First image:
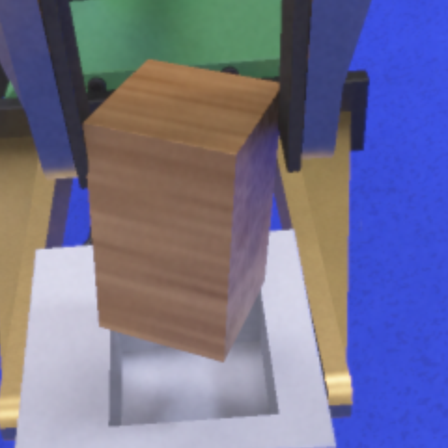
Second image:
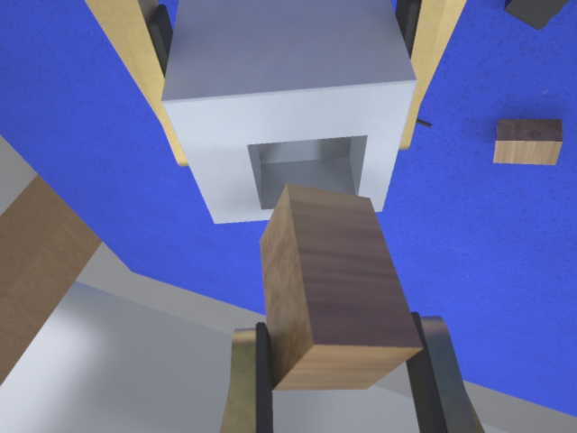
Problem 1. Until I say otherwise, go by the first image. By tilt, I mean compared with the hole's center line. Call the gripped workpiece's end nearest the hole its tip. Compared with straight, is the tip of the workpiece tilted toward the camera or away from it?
The tip is tilted 9° toward the camera.

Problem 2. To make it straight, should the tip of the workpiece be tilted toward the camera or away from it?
The tip should be tilted 9° away from the camera.

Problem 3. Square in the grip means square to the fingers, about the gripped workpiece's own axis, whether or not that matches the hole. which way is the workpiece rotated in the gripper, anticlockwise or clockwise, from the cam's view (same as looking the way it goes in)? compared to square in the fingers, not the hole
clockwise

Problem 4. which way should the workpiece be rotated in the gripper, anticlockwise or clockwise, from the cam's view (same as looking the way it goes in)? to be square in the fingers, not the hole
anticlockwise

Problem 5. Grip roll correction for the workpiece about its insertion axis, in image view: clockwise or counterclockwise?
counterclockwise

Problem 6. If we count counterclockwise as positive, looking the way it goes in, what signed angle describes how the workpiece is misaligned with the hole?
-24°

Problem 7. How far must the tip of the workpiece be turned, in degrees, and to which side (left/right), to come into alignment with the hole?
5 degrees, right

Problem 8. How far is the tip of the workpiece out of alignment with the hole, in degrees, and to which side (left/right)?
5 degrees, left

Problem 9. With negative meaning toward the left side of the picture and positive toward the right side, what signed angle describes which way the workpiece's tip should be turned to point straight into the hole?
+5°
